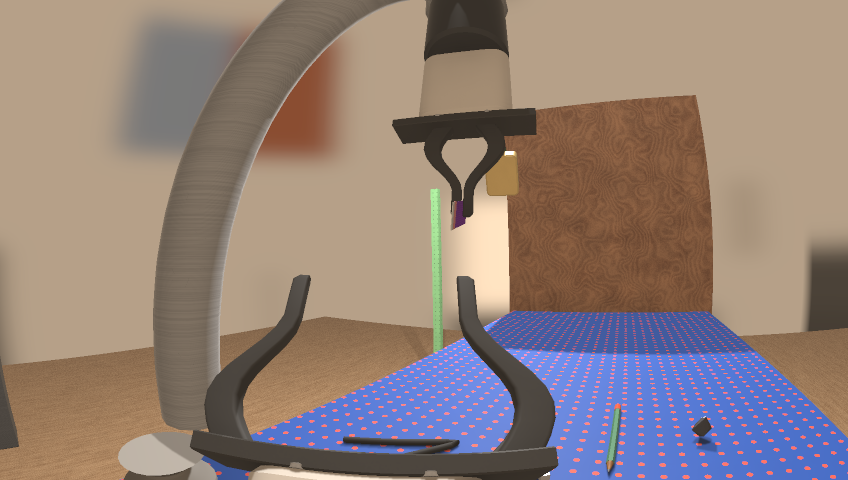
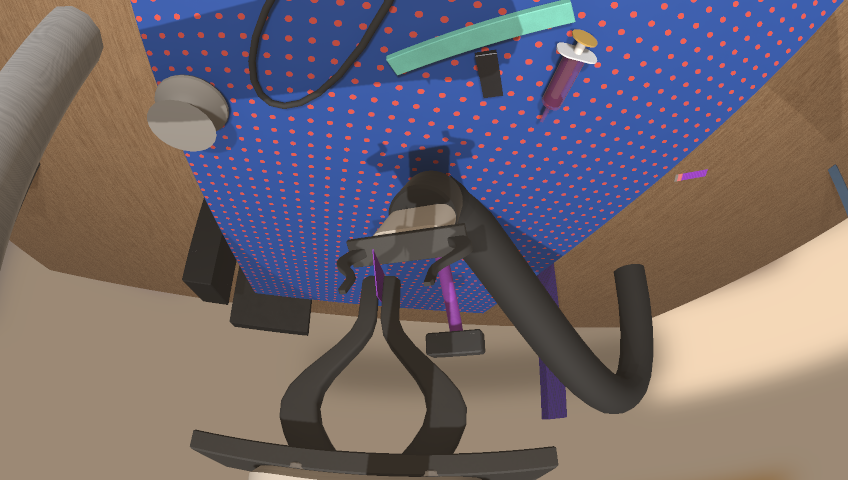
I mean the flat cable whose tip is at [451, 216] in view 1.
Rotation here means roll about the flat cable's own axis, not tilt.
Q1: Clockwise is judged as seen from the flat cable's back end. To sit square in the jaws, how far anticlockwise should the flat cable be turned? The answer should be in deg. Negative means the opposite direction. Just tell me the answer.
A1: -7

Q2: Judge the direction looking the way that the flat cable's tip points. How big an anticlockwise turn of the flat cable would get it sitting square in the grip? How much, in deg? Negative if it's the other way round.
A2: -7
